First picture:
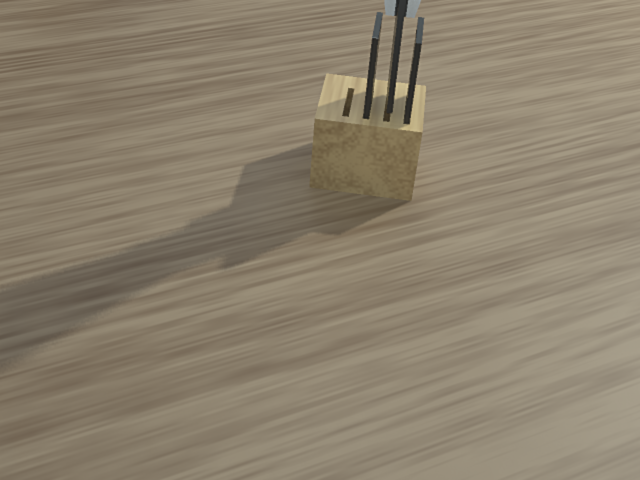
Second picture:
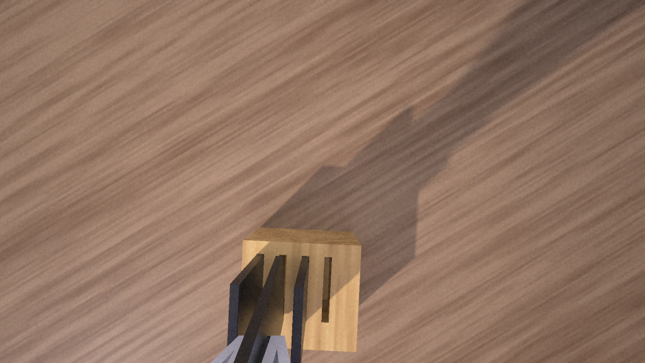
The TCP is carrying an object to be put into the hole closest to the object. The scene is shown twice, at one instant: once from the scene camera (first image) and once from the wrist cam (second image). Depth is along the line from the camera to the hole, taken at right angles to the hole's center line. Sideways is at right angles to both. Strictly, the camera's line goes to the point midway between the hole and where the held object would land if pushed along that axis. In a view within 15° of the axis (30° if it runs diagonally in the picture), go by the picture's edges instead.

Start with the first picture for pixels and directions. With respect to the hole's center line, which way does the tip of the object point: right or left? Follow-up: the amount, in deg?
0.8 deg right
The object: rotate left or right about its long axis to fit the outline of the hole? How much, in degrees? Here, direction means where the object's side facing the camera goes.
2.8 deg left
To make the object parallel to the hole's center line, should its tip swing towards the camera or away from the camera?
away
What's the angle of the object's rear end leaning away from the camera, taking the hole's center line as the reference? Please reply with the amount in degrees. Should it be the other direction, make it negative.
6.0
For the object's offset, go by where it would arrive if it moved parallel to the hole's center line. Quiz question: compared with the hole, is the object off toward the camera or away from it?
Toward it
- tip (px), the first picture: [389, 101]
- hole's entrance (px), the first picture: [388, 106]
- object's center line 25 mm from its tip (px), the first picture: [394, 59]
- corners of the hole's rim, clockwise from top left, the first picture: [386, 92], [393, 93], [389, 122], [382, 121]
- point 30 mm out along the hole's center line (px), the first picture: [394, 59]
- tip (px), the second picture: [279, 288]
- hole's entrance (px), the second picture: [281, 287]
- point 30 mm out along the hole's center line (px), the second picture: [272, 310]
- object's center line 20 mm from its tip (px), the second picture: [274, 307]
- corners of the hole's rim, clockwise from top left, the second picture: [279, 254], [286, 255], [283, 320], [276, 320]
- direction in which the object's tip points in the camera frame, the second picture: [-0.01, -0.11, 0.99]
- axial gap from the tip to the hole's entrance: 4 mm
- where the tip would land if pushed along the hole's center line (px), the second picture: [280, 285]
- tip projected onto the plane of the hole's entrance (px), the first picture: [388, 107]
